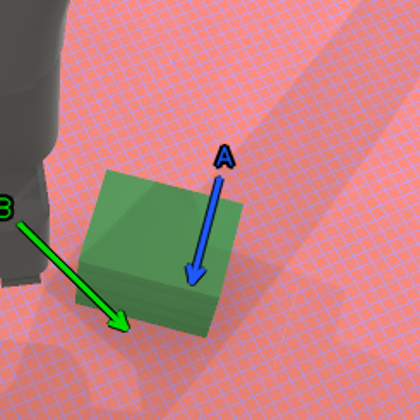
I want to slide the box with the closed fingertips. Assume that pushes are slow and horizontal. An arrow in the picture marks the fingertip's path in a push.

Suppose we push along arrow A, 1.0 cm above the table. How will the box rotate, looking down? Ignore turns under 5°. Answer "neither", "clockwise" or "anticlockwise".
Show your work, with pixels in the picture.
The push goes from (219, 179) to (192, 281).
In the picture, it goes mostly down.
The center of mass is at (157, 254). Projected to the push's height, it's at (154, 268).
The push's line passes right of the center of mass.
Pushing down, right of the center of mass, turns it clockwise.
Answer: clockwise
